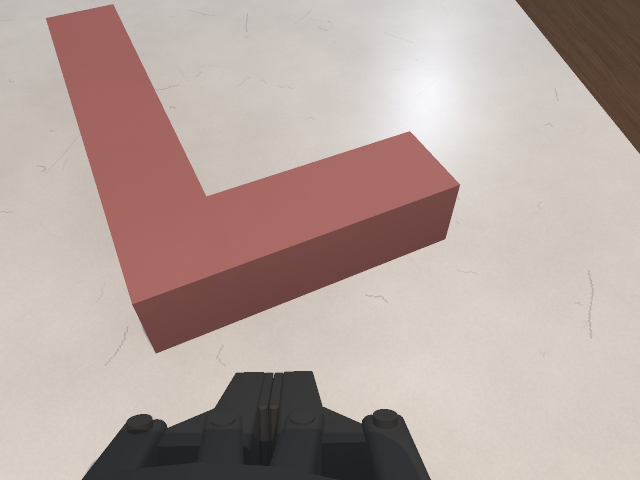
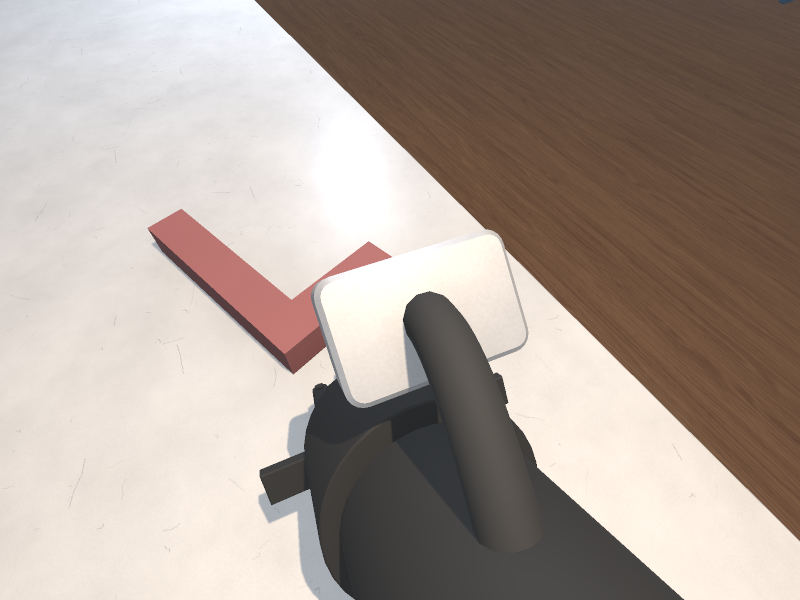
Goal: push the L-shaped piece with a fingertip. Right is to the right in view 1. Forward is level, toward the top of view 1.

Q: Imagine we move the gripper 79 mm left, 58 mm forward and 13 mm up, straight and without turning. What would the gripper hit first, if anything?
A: The L-shaped piece

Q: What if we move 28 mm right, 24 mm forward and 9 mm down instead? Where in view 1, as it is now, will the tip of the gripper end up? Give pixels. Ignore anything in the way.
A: [383, 346]

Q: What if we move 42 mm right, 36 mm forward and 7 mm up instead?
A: [434, 276]

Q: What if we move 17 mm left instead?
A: [204, 418]
